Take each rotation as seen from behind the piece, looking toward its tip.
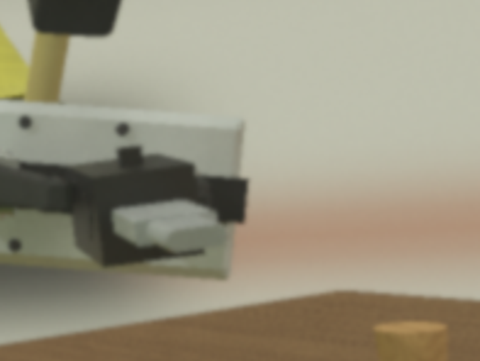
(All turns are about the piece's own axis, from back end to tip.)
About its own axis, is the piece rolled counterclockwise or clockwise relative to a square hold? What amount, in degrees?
12° clockwise

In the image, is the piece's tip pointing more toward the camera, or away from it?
toward

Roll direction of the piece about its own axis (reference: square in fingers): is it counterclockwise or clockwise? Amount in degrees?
12° clockwise
